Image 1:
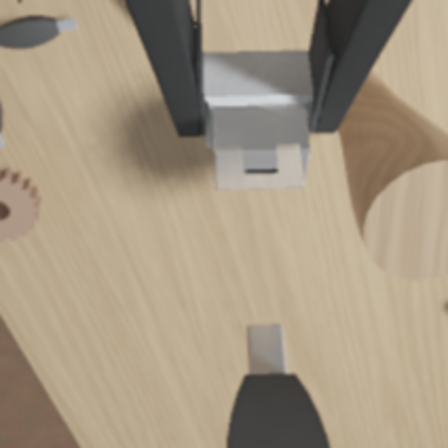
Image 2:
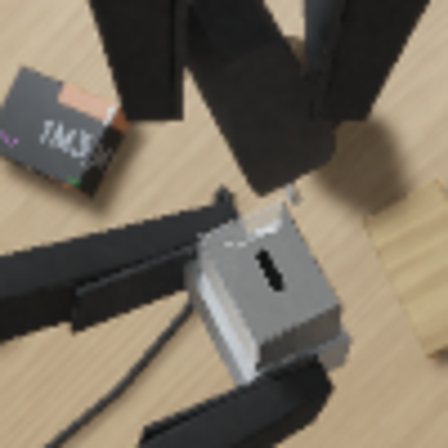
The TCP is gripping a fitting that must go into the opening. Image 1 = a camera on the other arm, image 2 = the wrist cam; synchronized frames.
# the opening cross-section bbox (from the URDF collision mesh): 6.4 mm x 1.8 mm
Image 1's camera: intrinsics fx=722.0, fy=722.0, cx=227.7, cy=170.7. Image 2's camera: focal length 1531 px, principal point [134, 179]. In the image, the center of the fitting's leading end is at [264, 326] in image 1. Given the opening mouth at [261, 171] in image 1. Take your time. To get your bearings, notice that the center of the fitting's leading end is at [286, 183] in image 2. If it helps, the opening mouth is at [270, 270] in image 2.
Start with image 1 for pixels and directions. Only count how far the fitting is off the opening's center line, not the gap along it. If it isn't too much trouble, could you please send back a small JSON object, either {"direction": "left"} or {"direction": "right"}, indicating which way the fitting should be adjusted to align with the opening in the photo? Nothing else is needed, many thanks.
{"direction": "right"}

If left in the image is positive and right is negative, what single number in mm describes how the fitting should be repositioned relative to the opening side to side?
-1.4 mm

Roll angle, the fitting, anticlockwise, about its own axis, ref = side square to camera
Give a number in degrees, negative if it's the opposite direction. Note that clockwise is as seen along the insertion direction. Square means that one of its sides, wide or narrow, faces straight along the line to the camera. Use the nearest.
-6

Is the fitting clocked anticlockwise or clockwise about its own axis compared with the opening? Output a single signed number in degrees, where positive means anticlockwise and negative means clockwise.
-1

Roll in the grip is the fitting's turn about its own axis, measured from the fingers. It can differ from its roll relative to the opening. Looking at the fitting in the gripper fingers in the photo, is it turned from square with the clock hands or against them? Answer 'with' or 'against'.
against

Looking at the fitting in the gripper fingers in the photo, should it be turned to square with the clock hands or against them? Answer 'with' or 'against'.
with

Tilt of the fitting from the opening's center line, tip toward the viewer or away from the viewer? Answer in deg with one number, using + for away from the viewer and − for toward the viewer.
10

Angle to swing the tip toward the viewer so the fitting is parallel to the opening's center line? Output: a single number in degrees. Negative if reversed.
10
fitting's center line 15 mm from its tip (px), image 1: [271, 414]
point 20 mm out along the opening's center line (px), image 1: [268, 269]
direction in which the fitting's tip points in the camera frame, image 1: [-0.04, -0.71, 0.70]
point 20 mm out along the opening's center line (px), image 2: [276, 209]
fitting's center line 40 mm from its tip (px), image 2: [234, 31]
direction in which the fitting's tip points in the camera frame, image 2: [0.21, 0.34, 0.92]
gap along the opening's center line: 30.1 mm
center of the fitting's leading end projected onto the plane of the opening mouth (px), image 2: [276, 278]
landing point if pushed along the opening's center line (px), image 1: [253, 172]

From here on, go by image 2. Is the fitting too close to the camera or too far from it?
Too close

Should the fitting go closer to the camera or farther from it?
Farther

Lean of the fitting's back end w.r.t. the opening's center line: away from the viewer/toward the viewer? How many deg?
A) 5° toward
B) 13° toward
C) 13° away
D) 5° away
A

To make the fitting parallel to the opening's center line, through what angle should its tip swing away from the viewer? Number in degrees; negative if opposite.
-5

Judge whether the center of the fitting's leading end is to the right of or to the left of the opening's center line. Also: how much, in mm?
right, 0.9 mm

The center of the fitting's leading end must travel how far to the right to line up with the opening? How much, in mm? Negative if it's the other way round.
-0.9
